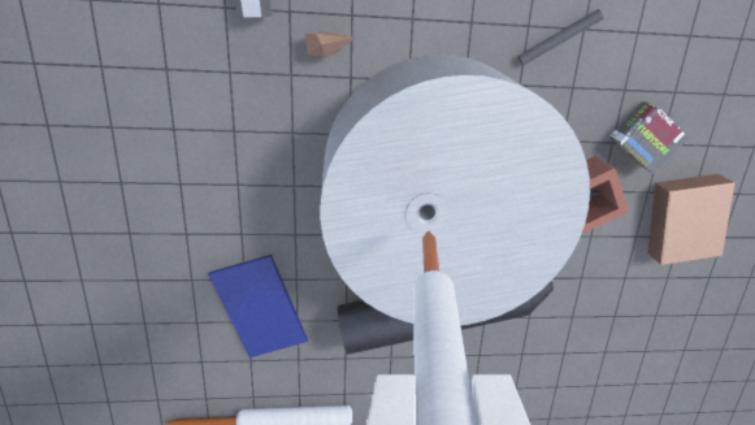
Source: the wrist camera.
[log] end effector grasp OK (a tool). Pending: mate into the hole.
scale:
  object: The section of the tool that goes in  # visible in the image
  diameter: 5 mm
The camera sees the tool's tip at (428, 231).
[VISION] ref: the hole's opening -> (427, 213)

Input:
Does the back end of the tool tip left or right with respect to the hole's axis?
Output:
Left

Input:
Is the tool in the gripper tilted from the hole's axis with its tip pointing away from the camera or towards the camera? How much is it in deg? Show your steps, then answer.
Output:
Tip at (428, 231)
50 mm back along its center line: (434, 303)
If it were straight, that would be at (455, 309)
The difference has a component of 11.9 px towards the camera
At about 2.98 px/mm, that's 11.9 / 2.98 = 4.0 mm
Its back end leans asin(4.0 / 50) = 5° that way, so its tip points away from the camera
Final answer: 5 deg away

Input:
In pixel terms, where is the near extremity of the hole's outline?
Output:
(425, 206)

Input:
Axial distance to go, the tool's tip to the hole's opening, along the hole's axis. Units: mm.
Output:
16.0 mm

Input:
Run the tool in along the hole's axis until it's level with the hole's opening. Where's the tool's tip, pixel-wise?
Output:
(422, 213)
